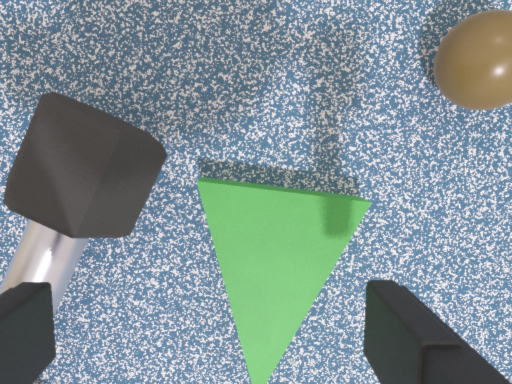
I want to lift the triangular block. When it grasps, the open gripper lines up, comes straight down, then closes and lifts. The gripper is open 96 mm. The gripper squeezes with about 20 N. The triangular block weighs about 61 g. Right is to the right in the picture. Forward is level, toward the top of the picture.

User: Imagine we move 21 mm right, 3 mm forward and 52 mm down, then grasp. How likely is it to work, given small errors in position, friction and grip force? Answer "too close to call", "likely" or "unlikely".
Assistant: too close to call

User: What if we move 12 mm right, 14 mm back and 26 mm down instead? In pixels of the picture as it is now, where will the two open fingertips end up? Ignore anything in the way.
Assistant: (122, 323) and (373, 320)

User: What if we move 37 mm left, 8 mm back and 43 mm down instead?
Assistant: (17, 290) and (246, 289)

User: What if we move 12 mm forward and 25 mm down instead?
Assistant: (85, 258) and (344, 257)

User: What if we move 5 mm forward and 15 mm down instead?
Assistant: (75, 286) and (351, 285)

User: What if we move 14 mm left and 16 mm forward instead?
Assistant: (4, 270) and (321, 269)
